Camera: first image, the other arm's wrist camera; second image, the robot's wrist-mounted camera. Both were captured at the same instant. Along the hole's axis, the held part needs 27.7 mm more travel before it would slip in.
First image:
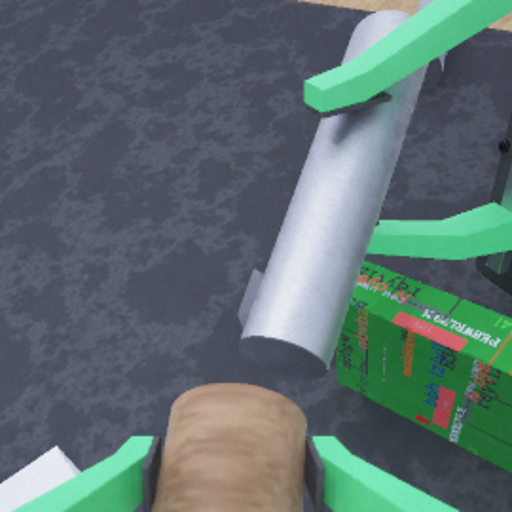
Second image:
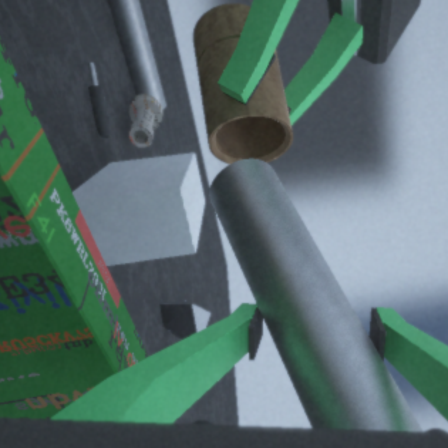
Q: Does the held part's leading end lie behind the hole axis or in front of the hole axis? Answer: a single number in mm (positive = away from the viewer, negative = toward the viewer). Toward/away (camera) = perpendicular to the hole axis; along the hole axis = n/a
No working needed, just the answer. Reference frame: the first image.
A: 4.7
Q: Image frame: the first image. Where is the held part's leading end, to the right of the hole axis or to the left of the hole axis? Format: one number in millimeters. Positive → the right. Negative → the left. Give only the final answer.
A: 11.2
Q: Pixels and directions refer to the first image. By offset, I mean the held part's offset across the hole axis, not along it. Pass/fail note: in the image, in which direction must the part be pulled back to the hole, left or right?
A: Left
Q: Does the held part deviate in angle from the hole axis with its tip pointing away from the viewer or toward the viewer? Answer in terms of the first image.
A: away
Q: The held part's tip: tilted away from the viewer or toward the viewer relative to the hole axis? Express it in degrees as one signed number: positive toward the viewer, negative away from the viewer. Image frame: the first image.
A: -17
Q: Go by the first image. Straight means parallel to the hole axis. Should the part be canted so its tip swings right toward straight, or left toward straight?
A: Right
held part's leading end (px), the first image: [282, 358]
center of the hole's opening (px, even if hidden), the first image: [238, 422]
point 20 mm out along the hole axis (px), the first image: [245, 365]
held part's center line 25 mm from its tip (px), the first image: [306, 289]
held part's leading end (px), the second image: [243, 188]
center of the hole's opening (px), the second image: [251, 142]
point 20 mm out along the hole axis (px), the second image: [258, 181]
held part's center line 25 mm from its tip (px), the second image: [265, 230]
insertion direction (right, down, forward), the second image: [-0.18, -0.96, 0.23]
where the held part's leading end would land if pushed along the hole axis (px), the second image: [234, 130]
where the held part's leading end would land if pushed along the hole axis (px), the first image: [276, 434]
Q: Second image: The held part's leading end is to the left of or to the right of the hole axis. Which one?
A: left
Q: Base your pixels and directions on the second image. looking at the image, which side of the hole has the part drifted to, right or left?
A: left
